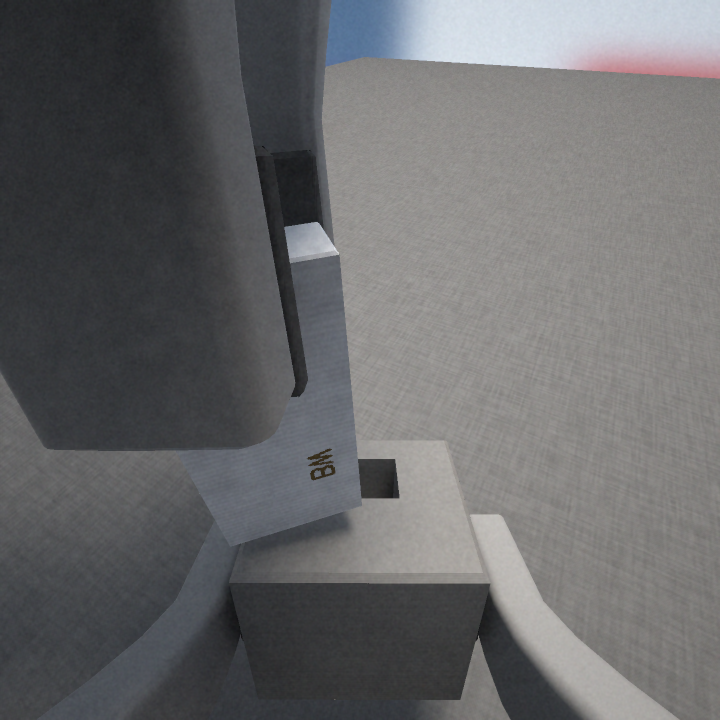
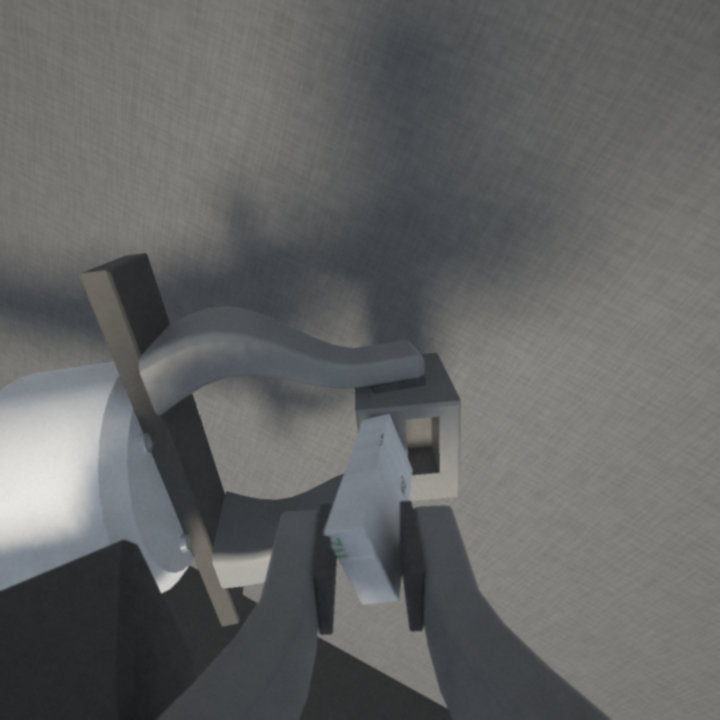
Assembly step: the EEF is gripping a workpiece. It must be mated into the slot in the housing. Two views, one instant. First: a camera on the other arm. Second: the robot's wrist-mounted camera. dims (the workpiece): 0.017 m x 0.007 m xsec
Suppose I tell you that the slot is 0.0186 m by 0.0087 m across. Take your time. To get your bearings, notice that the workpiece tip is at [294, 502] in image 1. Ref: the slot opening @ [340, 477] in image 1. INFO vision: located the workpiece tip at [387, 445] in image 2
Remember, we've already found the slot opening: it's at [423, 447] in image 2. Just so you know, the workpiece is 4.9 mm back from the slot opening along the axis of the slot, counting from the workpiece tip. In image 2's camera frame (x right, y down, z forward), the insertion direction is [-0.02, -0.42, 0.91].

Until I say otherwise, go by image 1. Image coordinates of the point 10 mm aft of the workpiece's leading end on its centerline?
[280, 457]
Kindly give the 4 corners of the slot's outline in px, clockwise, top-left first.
[287, 458], [395, 459], [399, 498], [277, 498]
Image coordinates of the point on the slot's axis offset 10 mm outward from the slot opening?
[338, 427]
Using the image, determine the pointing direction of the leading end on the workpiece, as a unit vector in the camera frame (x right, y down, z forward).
[0.05, 0.77, 0.63]
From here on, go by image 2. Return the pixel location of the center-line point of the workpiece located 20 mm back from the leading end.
[375, 502]
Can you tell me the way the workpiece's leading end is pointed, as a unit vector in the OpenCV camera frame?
[0.19, -0.38, 0.90]
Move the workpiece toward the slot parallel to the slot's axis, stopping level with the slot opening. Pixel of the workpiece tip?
[386, 433]
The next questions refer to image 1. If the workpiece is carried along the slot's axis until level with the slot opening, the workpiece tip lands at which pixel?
[296, 527]
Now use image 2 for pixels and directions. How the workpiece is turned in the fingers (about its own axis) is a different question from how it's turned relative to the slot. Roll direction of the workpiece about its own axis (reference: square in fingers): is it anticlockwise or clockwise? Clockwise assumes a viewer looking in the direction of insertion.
anticlockwise
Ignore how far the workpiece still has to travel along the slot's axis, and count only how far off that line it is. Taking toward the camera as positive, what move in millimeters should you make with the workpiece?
-6.7 mm
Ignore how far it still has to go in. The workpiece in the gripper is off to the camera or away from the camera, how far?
To the camera, 6.7 mm.
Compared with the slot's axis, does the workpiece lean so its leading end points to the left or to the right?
right
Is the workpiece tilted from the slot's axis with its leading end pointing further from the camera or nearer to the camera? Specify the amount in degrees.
4 degrees further
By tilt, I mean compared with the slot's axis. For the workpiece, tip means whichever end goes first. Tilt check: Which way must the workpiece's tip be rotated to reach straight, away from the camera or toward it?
The tip must be rotated 4° toward the camera.
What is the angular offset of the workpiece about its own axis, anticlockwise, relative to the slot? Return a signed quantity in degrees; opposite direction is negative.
17
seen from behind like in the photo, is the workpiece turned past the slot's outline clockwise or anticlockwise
anticlockwise
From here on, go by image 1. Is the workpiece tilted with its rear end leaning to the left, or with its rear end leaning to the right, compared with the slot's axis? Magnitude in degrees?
5 degrees left
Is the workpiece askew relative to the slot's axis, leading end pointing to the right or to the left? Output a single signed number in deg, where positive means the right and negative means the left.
5
